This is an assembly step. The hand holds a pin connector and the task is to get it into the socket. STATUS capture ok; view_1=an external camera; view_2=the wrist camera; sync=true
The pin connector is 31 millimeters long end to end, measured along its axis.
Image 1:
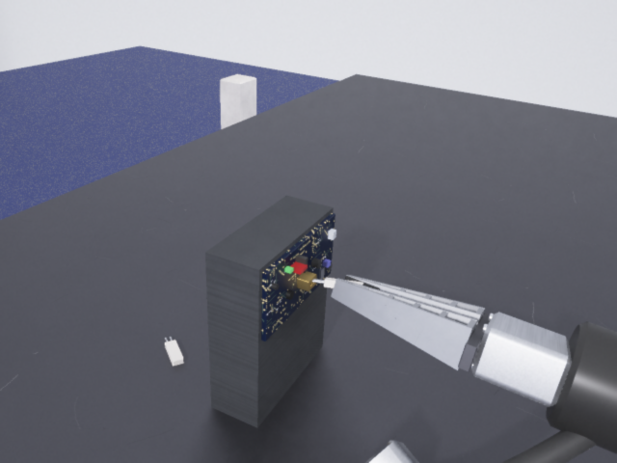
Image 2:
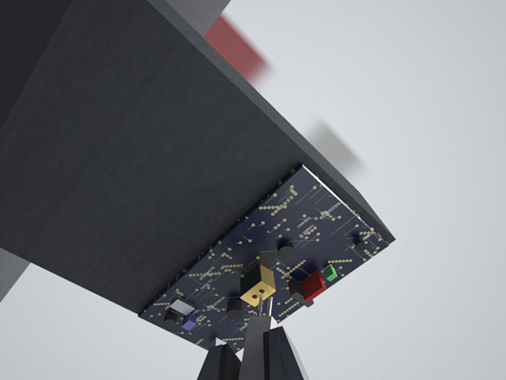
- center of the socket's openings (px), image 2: (258, 294)
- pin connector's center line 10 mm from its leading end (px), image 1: (329, 282)
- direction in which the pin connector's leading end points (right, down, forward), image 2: [0.16, -0.66, 0.73]
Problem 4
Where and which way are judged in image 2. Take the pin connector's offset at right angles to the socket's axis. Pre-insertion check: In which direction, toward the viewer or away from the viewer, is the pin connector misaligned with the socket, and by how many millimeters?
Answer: Away from the viewer, 1.3 mm
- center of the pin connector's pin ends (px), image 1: (313, 280)
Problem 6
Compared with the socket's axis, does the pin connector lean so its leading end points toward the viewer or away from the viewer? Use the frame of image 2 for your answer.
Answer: toward
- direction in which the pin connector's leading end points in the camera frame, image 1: [-0.98, -0.12, 0.13]
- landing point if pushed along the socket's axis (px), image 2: (265, 296)
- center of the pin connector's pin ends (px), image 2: (266, 298)
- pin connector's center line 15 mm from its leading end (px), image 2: (259, 343)
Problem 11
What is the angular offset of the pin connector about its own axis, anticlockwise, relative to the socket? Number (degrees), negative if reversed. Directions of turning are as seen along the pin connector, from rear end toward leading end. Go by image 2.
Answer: -22
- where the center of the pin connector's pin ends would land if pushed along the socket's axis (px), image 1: (312, 280)
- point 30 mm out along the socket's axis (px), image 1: (356, 297)
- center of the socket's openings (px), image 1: (312, 282)
